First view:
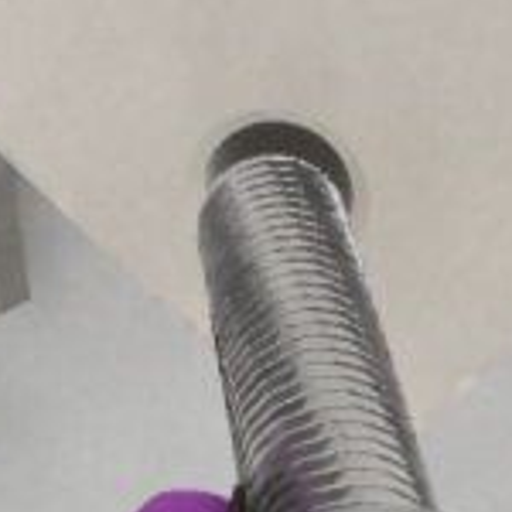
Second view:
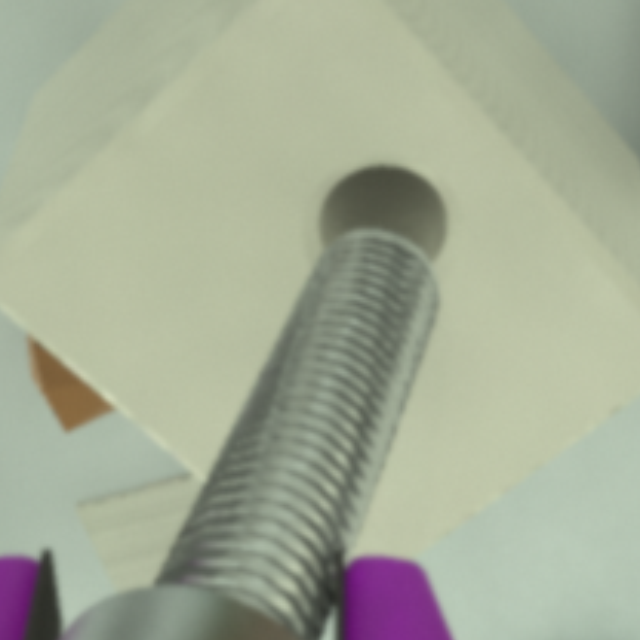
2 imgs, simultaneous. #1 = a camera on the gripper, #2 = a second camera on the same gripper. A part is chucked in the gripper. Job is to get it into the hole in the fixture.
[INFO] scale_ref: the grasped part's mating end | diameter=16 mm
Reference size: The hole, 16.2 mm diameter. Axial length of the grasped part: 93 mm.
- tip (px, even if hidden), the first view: (271, 223)
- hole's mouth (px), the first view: (275, 199)
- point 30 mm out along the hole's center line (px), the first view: (242, 304)
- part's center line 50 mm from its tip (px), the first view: (325, 451)
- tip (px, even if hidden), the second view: (377, 288)
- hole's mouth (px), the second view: (383, 233)
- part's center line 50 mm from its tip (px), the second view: (282, 508)
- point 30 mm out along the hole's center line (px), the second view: (387, 358)
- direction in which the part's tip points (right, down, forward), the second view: [0.20, -0.58, 0.79]
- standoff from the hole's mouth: 0.011 m
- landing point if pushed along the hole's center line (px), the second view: (376, 244)
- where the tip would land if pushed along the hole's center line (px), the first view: (283, 187)
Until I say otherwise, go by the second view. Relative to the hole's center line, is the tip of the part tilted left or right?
right
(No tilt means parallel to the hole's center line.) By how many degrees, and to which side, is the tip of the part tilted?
11° to the right
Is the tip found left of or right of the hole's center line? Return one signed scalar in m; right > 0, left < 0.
-0.001
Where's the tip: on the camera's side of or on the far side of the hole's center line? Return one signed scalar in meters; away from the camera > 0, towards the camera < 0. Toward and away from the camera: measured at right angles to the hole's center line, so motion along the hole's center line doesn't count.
0.001
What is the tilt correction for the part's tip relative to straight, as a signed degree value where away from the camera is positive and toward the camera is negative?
-4°
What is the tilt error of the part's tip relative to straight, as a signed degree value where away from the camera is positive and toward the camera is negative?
+4°
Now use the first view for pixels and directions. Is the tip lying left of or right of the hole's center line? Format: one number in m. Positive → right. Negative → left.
0.000
